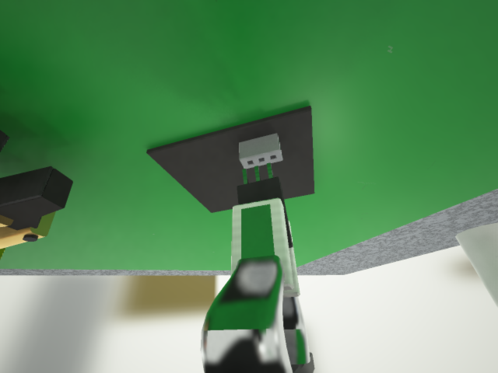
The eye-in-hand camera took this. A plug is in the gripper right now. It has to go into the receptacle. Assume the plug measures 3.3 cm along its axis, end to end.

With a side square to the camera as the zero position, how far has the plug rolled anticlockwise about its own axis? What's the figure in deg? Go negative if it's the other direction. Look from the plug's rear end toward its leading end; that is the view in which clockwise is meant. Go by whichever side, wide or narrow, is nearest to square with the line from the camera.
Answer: 11.1
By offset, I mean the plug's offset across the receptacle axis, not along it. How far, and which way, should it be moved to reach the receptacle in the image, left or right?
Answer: 2.4 mm right
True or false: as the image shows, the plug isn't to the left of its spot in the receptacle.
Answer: False
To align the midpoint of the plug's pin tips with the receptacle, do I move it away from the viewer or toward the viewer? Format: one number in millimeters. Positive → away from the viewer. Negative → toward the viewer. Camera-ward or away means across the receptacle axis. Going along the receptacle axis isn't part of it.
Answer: 3.8
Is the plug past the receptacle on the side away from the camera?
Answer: No
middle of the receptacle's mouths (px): (261, 160)
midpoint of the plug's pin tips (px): (256, 166)
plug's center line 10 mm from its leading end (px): (259, 189)
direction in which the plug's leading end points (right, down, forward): [-0.11, -0.90, 0.41]
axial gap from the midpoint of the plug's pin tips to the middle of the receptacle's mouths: 6.1 mm
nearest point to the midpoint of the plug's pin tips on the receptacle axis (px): (262, 171)
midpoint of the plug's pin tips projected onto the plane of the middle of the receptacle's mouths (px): (255, 155)
